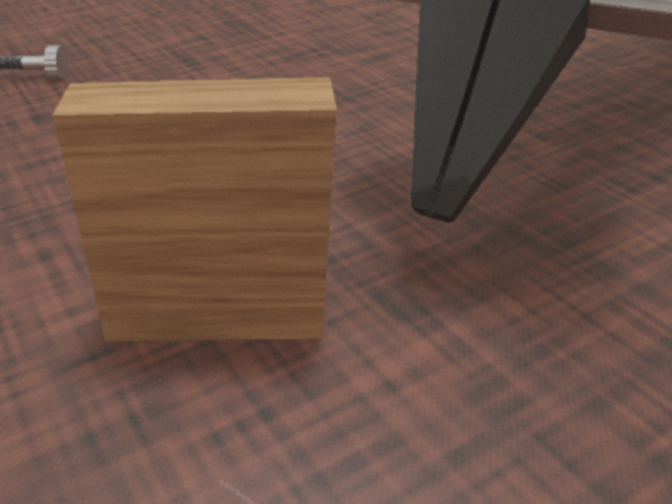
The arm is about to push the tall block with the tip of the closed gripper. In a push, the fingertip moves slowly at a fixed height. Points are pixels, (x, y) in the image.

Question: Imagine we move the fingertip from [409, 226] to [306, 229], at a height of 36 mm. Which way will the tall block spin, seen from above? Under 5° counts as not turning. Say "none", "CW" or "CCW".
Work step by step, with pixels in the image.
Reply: In the image, it goes mostly left.
The center of mass is at [206, 221]. Projected to the push's height, it's at [207, 232].
The push's line passes through the center of mass.
Pushing left, through the center of mass, slides it with almost no turn.
Answer: none
